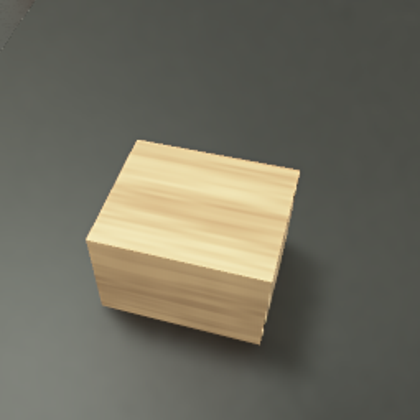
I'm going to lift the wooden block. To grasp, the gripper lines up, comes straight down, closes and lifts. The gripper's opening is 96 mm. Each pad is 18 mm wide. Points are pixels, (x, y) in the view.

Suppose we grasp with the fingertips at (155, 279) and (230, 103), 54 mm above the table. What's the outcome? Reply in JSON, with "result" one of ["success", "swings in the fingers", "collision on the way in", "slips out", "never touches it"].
{"result": "never touches it"}
